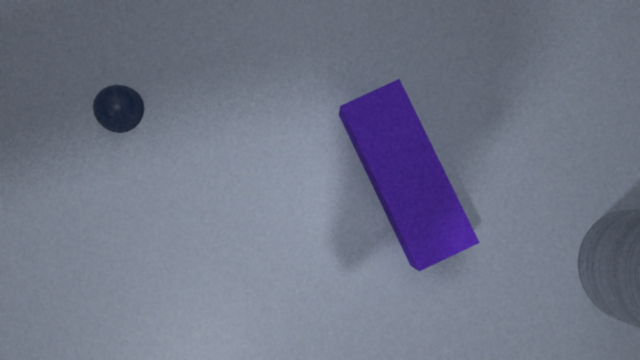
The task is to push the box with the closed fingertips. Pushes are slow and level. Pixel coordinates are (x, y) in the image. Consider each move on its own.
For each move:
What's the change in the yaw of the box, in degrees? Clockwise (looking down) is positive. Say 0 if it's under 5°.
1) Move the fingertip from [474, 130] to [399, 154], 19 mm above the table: -13
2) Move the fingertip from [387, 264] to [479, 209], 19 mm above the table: -48
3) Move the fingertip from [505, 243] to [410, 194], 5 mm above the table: 34
